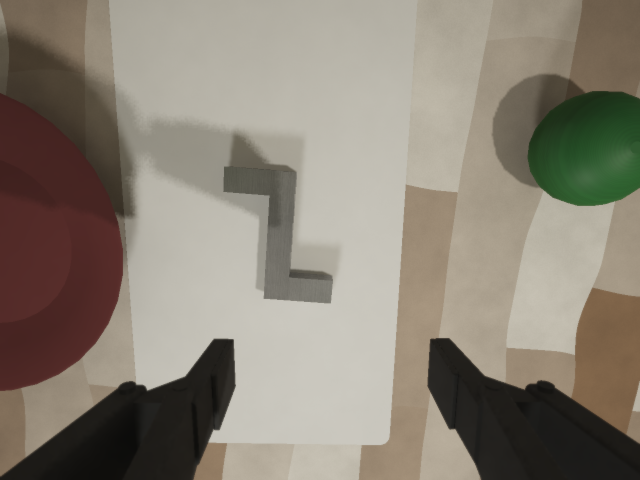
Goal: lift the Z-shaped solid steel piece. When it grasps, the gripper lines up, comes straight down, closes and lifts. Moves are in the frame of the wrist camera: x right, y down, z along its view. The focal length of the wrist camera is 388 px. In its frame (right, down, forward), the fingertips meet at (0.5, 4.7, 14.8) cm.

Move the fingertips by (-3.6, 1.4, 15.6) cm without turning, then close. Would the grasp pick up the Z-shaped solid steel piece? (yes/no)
no
